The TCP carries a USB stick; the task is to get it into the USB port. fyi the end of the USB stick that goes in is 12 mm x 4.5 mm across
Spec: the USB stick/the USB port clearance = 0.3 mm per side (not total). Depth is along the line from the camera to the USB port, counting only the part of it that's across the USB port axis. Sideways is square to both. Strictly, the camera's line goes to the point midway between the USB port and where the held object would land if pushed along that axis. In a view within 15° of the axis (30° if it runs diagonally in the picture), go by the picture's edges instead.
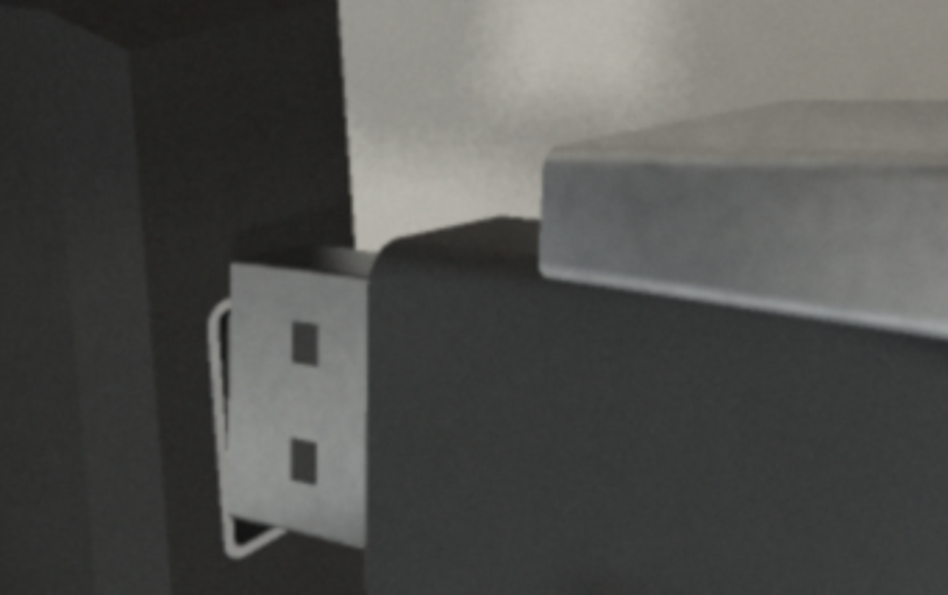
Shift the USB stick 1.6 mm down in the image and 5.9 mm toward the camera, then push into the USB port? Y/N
No. That move goes the wrong way. Swing the USB stick's back end 5.1° away from the camera, pivoting on its tip. Twist it 8.5° counterclockwise, as seen from its back end. Shift the USB stick 1.6 mm down in the image and 5.9 mm away from the camera. Then guide it straight in.
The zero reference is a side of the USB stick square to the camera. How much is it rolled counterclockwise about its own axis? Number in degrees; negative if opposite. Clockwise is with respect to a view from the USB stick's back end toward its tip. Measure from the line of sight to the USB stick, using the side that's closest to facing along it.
21.2
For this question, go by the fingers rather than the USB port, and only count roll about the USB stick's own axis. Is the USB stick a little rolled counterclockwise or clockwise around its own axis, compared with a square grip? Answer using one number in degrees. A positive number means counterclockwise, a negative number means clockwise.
0.1
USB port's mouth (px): [266, 412]
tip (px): [267, 376]
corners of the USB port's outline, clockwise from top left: [216, 314], [296, 279], [313, 505], [234, 550]
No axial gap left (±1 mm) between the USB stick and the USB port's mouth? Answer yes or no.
no
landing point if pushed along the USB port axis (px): [190, 360]
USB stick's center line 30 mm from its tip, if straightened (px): [782, 483]
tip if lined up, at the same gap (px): [341, 429]
